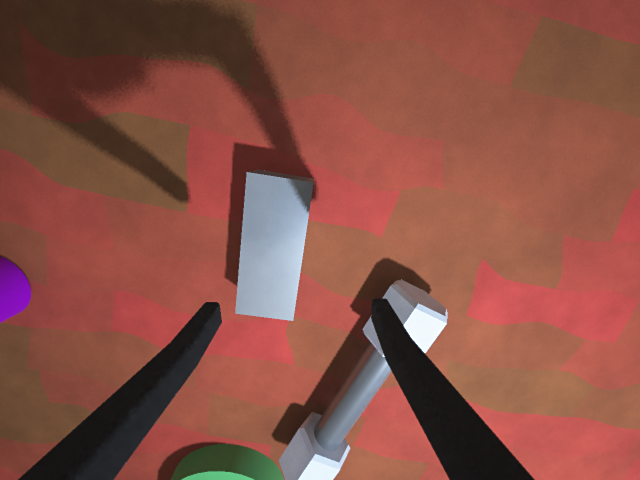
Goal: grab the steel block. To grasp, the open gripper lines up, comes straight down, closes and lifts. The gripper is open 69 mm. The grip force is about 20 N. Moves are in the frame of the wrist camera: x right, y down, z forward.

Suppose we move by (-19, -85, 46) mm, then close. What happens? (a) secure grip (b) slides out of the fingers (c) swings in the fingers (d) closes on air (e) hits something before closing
d

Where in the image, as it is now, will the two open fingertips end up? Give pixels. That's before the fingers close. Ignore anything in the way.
(216, 156) and (327, 155)

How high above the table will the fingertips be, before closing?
18 mm

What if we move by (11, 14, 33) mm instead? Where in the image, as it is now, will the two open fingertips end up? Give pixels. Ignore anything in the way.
(259, 323) and (379, 320)

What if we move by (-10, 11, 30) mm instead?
(220, 318) and (343, 316)
